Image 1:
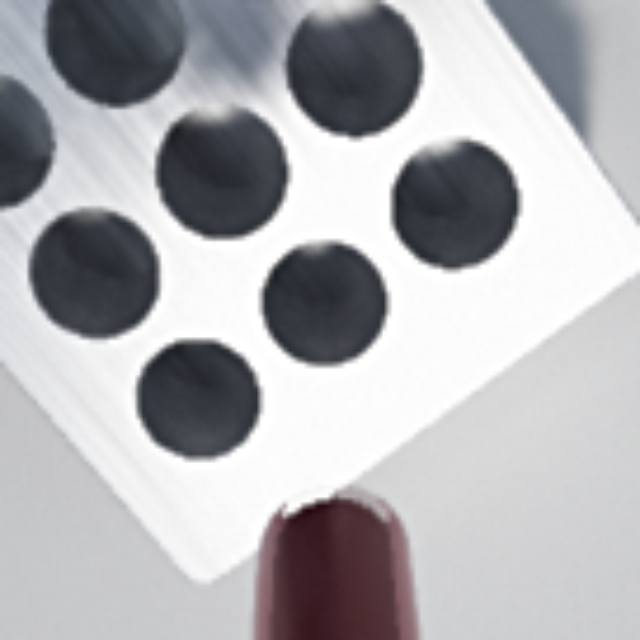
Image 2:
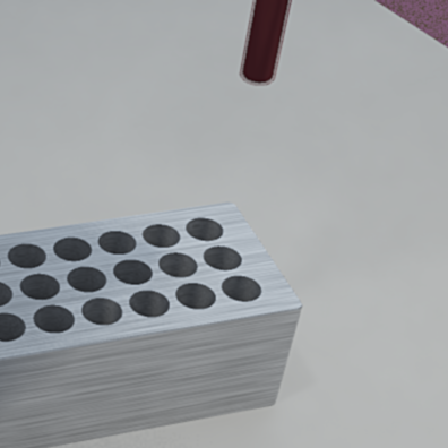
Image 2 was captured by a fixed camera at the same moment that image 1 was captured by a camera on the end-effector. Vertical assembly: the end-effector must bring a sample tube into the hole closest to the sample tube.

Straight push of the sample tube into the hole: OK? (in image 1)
Yes. It's lined up and straight, so guide it straight in.
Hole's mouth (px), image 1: (324, 304)
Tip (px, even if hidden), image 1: (333, 552)
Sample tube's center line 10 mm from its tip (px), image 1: (335, 595)
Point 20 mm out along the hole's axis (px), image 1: (326, 346)
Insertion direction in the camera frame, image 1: [-0.04, -0.45, 0.89]
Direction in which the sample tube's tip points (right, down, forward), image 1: [-0.03, -0.45, 0.89]
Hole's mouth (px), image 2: (222, 258)
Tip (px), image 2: (256, 77)
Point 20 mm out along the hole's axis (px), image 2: (229, 221)
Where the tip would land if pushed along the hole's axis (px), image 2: (220, 258)
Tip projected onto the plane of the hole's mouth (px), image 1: (321, 298)
